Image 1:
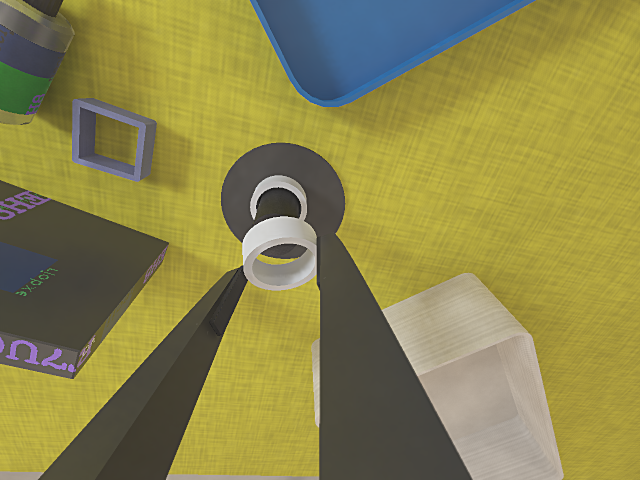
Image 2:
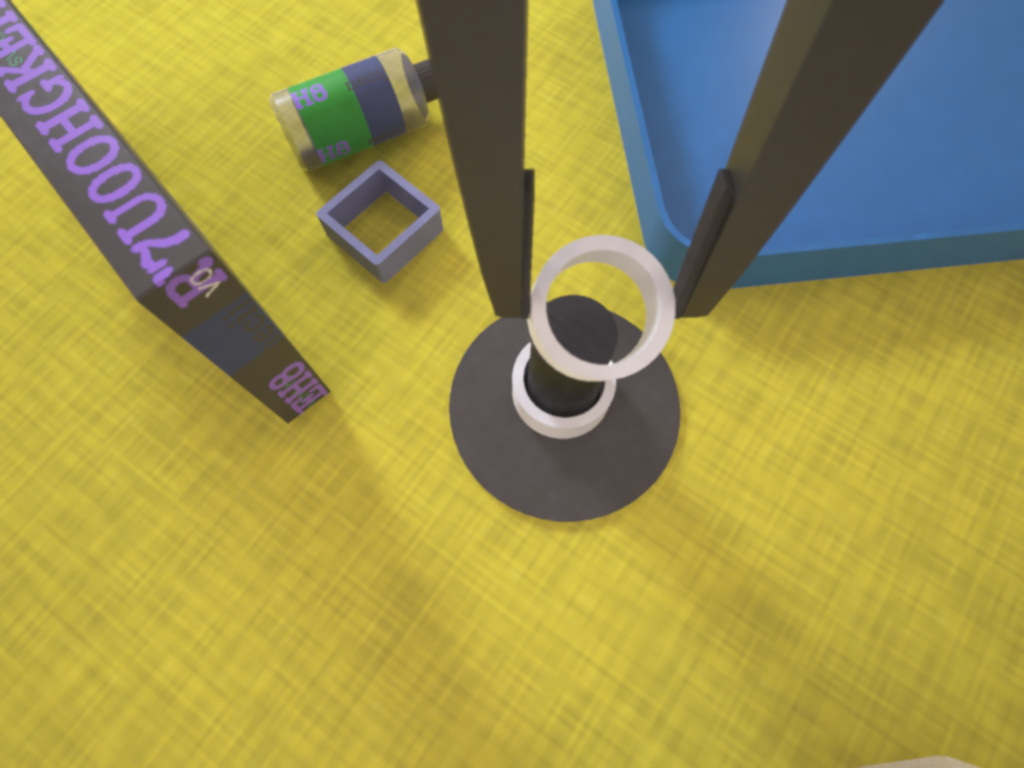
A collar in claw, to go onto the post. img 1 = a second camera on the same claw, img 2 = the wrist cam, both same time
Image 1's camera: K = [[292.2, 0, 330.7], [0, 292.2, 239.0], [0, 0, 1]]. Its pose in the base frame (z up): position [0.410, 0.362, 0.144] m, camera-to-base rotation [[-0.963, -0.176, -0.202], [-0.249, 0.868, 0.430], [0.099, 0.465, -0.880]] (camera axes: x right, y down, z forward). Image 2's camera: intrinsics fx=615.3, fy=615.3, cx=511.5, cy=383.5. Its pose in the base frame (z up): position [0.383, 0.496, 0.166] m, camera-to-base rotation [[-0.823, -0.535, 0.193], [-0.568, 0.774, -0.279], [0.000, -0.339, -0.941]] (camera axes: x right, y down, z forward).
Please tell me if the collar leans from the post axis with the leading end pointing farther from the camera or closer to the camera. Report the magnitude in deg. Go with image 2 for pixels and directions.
farther, 17°
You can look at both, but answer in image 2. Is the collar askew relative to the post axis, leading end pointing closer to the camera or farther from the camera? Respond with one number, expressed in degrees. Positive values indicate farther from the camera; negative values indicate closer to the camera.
+17
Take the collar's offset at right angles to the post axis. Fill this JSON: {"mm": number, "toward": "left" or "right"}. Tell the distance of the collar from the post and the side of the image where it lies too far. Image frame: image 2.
{"mm": 3.6, "toward": "right"}
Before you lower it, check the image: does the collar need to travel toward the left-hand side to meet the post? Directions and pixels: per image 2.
Yes
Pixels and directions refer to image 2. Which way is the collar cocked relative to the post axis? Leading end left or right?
left
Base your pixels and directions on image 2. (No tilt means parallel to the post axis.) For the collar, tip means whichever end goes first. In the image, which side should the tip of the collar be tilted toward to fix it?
Right
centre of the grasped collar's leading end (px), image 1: (280, 244)
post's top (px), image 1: (274, 235)
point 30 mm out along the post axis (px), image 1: (269, 269)
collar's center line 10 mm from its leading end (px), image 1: (283, 260)
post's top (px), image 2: (574, 333)
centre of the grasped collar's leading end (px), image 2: (593, 314)
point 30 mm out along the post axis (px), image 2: (587, 277)
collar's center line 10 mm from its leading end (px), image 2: (601, 309)
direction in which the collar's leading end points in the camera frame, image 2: [-0.05, 0.02, 1.00]
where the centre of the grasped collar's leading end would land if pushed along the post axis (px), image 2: (588, 334)
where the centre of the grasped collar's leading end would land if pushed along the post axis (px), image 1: (281, 233)
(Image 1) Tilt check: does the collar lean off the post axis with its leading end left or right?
left
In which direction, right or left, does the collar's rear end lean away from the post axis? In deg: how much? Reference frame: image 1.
right, 12°
